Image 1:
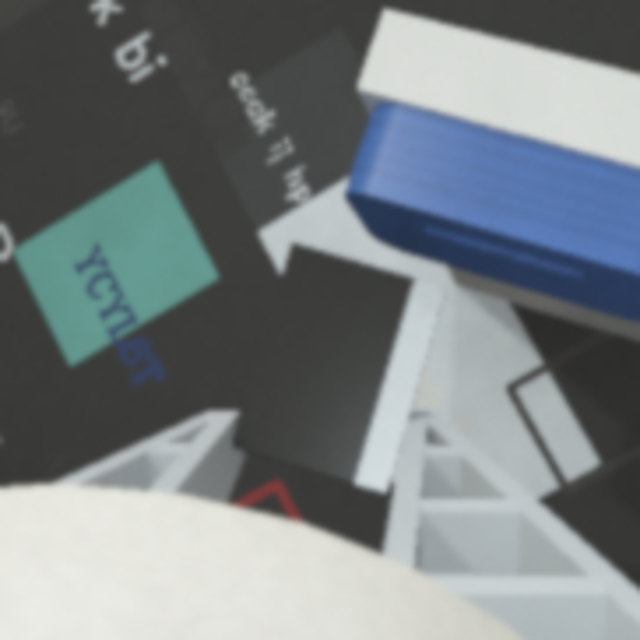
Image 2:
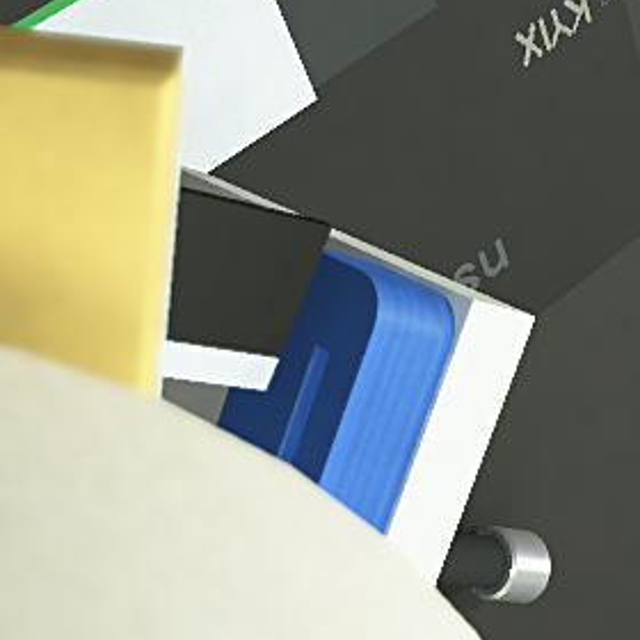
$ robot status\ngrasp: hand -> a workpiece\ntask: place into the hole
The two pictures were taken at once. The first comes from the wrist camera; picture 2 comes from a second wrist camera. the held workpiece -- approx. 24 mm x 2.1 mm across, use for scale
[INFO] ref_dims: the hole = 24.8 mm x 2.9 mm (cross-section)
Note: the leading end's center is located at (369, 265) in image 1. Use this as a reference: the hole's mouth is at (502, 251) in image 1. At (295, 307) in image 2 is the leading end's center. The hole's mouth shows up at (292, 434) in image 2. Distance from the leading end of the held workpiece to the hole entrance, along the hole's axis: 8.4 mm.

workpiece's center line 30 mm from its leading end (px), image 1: (312, 457)
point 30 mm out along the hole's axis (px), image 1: (437, 440)
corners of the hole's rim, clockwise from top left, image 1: (423, 225), (581, 272), (581, 277), (426, 231)
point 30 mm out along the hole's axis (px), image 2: (101, 402)
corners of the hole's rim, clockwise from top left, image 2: (316, 348), (327, 354), (269, 520), (259, 511)
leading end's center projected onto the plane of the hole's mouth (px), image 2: (345, 319)
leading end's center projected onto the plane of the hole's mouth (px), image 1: (387, 213)

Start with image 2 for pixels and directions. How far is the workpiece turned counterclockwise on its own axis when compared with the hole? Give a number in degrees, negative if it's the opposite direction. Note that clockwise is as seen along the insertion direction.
-9

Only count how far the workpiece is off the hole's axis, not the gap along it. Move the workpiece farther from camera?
Yes

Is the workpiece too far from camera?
No

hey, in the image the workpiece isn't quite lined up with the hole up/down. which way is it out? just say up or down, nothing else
up

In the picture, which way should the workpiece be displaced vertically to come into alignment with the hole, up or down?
Down

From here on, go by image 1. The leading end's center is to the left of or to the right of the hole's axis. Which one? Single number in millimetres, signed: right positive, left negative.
-18
